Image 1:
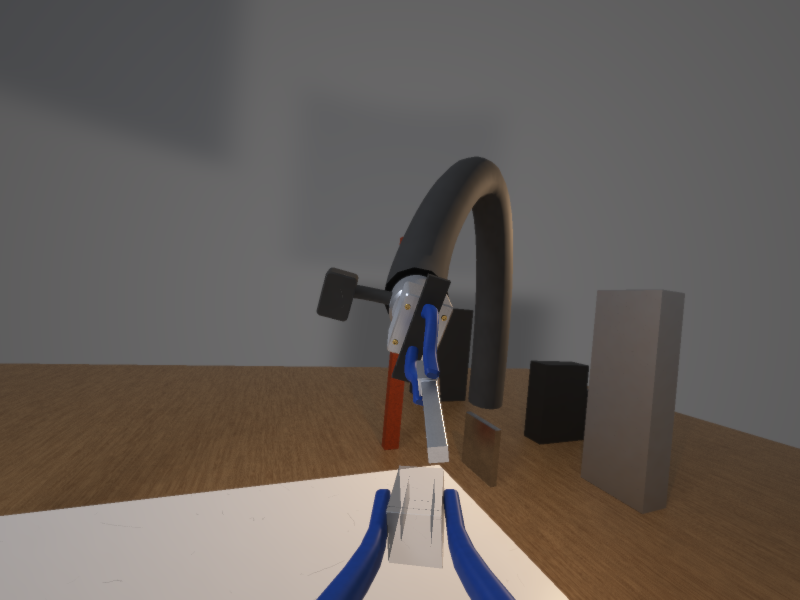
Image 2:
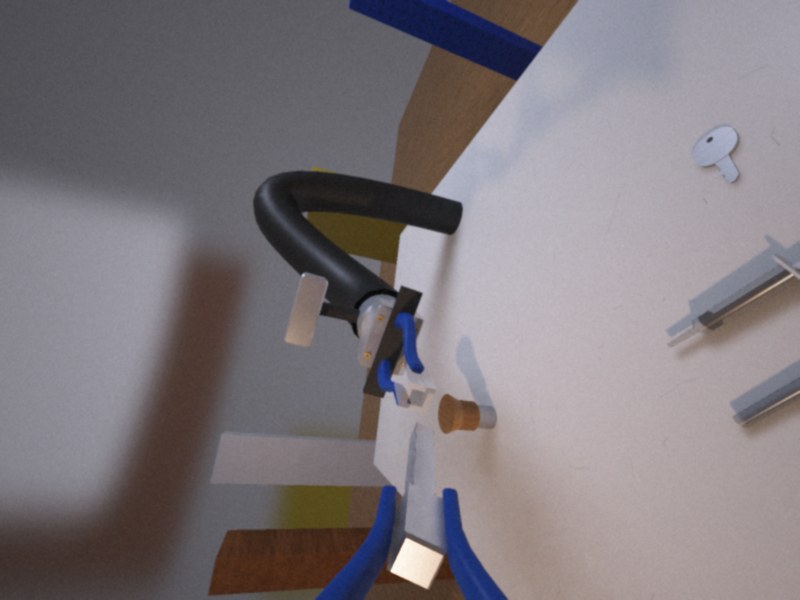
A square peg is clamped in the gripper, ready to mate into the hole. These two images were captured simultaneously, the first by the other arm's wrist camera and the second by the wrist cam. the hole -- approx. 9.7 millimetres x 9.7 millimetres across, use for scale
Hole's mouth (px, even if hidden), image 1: x=421, y=488
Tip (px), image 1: x=438, y=454
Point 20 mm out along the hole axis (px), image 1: x=426, y=459
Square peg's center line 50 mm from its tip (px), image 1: x=429, y=389
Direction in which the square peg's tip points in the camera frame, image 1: [-0.01, 0.34, -0.94]
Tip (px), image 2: x=421, y=433
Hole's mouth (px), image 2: x=417, y=398
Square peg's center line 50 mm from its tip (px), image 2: x=419, y=501
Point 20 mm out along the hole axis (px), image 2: x=424, y=420
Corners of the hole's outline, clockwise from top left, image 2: x=412, y=389, x=428, y=393, x=422, y=407, x=406, y=403
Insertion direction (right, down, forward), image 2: [-0.12, -0.30, 0.95]
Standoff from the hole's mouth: 24 mm
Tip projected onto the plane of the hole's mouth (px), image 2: x=413, y=405
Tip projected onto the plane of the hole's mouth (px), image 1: x=435, y=488
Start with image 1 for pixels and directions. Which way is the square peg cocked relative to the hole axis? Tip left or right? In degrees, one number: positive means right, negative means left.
10
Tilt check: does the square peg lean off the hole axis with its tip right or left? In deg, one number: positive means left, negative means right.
-10
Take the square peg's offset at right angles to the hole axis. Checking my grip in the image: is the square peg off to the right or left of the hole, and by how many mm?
Right, 5 mm
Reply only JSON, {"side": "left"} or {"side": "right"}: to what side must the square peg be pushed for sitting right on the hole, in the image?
{"side": "left"}
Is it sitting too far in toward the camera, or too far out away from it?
Too far in toward the camera
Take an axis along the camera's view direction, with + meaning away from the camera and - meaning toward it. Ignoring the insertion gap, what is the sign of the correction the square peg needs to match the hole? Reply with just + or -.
+
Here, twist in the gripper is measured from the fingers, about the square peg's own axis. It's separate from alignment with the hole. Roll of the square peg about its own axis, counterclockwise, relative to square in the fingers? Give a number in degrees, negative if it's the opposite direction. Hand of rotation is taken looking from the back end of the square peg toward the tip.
-24
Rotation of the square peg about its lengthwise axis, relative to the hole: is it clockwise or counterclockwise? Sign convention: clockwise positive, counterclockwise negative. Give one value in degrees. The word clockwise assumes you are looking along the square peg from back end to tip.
2
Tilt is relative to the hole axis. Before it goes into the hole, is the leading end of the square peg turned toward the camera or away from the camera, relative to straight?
away
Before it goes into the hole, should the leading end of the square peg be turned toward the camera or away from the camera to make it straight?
toward
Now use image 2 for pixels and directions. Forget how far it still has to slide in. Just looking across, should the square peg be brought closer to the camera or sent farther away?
closer
